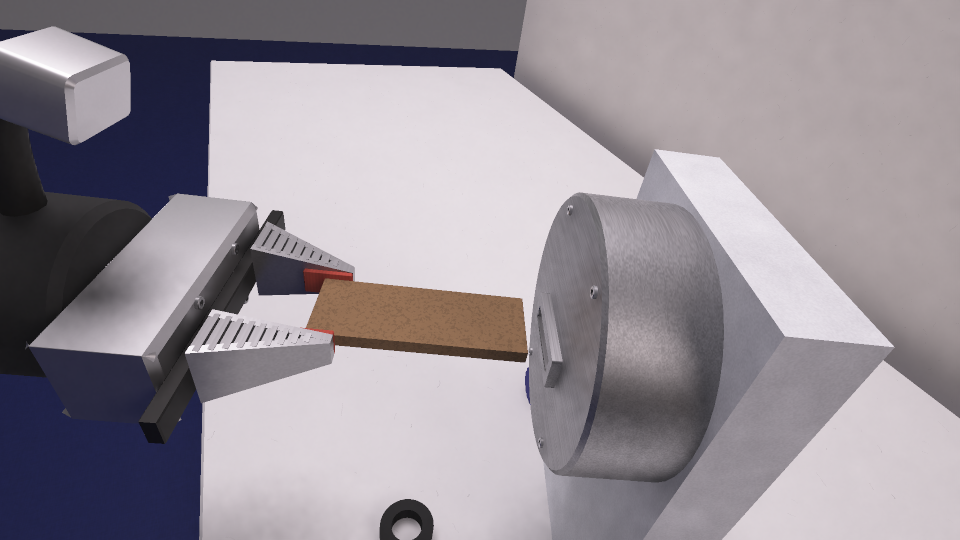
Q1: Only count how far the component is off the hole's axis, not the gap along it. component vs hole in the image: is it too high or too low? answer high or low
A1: high

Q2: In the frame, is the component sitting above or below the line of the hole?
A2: Above

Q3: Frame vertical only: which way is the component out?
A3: Toward the top
